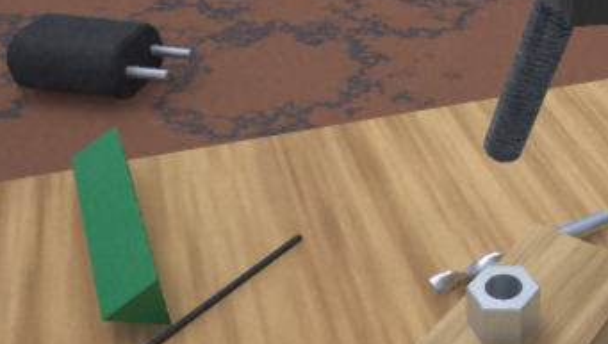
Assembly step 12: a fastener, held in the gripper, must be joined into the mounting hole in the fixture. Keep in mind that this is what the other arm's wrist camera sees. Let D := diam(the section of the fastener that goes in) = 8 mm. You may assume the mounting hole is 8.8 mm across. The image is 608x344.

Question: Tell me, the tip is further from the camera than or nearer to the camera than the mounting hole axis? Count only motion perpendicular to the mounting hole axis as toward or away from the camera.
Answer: nearer
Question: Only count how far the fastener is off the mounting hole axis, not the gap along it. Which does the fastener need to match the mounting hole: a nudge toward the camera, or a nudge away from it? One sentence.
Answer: It needs a nudge away from the camera.
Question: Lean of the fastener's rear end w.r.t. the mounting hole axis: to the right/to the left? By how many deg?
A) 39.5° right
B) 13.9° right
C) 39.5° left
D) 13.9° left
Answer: B
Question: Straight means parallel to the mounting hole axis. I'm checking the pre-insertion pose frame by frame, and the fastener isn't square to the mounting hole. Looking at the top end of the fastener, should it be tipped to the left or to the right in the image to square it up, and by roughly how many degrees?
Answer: To the left, about 13.9°
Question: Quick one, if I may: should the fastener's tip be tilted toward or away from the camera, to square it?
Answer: Toward
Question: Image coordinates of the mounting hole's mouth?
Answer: [503, 286]
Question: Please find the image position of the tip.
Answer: [501, 148]
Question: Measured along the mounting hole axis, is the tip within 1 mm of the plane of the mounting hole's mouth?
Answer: no
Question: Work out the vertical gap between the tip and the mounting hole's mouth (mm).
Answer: 41
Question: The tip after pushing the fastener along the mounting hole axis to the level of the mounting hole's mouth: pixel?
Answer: [500, 296]
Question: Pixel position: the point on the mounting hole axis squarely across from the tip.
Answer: [505, 140]
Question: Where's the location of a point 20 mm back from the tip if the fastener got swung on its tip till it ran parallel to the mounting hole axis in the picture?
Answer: [502, 59]
